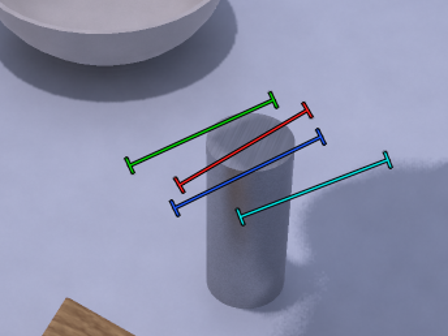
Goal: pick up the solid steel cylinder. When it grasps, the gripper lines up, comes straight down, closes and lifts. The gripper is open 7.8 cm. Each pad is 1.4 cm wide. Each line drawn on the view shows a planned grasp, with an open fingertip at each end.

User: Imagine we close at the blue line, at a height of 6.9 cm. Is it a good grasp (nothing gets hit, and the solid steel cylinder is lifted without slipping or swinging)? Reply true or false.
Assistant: true
